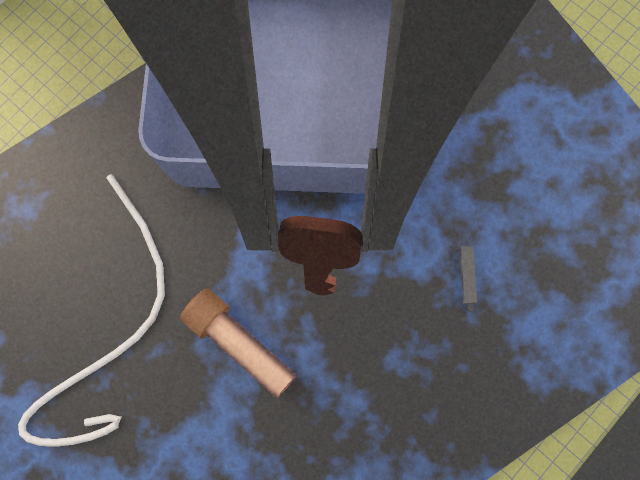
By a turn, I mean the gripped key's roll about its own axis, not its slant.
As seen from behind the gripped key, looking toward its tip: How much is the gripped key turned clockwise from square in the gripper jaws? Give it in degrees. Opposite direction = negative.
+8.1
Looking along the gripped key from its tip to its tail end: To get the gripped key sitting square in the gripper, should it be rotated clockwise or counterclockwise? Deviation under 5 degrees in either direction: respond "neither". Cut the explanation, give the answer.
clockwise
